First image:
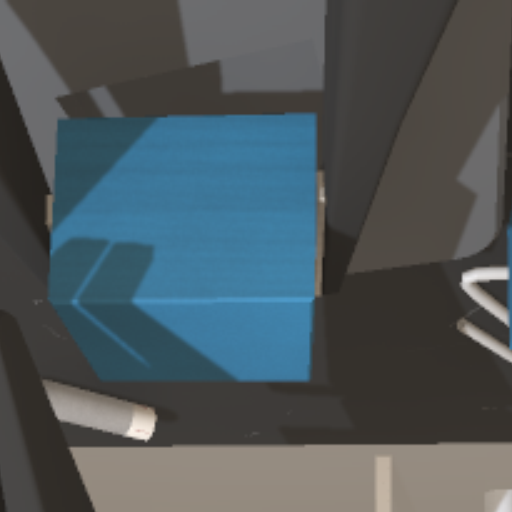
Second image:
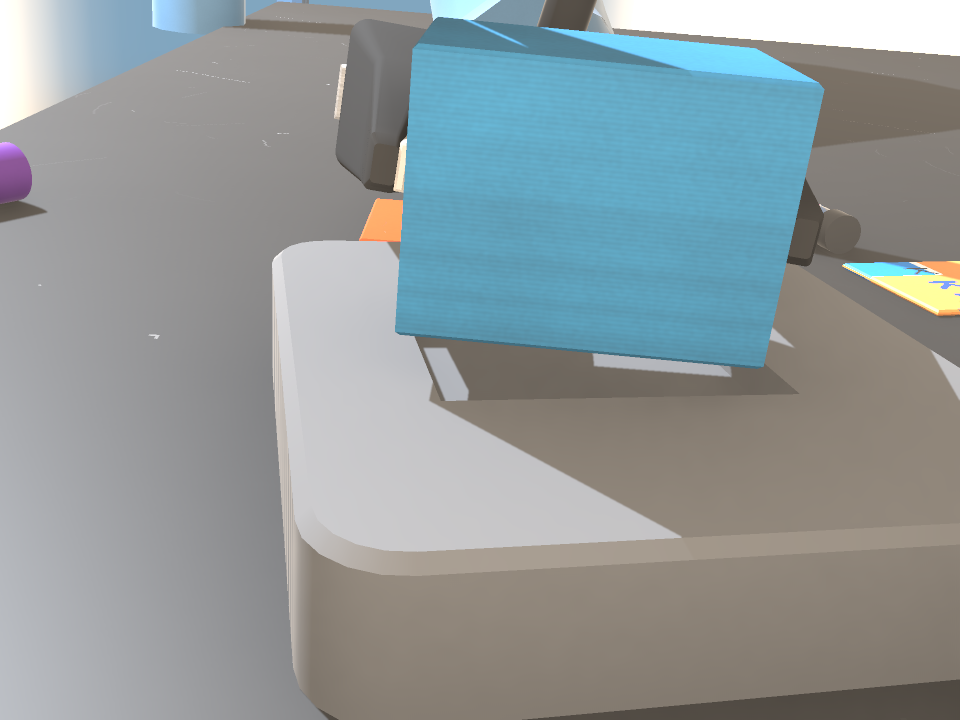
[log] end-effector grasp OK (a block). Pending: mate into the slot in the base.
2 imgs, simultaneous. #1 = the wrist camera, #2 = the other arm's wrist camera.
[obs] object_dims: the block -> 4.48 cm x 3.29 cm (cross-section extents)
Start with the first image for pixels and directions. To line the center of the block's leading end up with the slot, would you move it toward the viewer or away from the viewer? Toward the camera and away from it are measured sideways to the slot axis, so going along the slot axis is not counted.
toward
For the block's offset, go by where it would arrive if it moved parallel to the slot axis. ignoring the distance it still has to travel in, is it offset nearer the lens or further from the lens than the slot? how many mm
further from the lens, 2 mm
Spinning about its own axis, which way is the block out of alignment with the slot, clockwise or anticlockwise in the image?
It's out clockwise.
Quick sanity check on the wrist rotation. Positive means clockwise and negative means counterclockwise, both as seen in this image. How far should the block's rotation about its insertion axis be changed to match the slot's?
-14°
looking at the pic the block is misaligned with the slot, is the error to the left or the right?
to the left
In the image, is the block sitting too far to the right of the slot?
No
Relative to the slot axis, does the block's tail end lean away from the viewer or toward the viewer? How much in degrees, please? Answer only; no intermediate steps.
away, 1°
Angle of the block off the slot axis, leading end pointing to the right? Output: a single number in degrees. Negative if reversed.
-1
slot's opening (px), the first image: (212, 144)
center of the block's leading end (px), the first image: (198, 178)
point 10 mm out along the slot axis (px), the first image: (210, 192)
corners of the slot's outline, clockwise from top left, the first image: (54, 97), (312, 38), (349, 185), (140, 220)
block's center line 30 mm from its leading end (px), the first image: (194, 325)
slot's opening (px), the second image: (585, 343)
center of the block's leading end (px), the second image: (571, 306)
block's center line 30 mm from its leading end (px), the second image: (602, 80)
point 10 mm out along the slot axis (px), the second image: (593, 275)
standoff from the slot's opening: 6 mm
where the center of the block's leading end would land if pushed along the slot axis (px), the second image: (566, 346)
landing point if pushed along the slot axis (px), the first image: (199, 151)
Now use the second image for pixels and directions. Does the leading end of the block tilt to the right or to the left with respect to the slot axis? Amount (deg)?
left, 1°
